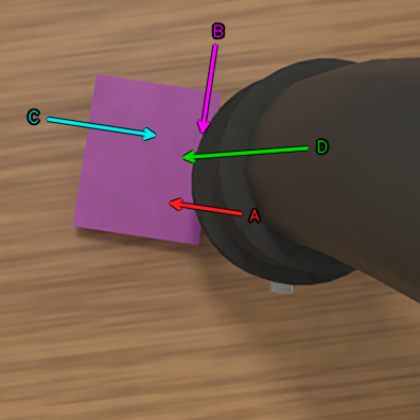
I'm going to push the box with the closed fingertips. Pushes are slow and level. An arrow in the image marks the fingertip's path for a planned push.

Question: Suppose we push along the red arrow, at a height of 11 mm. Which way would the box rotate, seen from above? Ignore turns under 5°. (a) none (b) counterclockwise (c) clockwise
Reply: c
